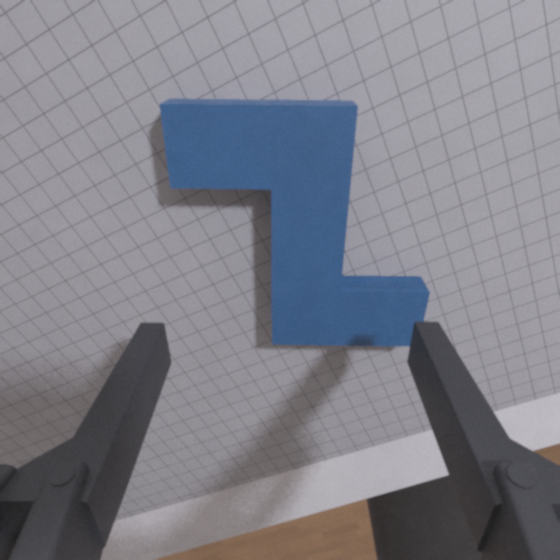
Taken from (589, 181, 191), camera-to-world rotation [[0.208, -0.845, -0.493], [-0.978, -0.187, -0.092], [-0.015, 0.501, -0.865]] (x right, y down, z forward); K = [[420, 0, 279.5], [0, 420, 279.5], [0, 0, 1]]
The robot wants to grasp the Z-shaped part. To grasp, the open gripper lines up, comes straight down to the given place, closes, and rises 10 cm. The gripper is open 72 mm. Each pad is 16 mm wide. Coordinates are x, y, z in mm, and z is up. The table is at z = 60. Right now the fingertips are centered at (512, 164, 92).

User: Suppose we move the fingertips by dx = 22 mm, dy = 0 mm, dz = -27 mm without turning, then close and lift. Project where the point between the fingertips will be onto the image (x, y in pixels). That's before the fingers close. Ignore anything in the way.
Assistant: (302, 238)

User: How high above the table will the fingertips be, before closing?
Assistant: 5 mm

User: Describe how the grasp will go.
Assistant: It's held firmly, and lifts cleanly.

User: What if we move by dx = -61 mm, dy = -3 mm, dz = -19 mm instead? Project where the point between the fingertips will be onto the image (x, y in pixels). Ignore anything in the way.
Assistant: (264, 430)

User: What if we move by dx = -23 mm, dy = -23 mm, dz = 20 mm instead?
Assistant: (350, 463)

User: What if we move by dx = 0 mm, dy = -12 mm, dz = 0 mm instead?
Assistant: (328, 350)

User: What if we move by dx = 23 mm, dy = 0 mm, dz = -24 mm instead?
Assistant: (303, 240)

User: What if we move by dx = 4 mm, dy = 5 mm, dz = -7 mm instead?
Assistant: (276, 315)

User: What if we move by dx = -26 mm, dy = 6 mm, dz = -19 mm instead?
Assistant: (257, 362)

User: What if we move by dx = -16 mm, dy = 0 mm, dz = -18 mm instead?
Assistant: (278, 346)
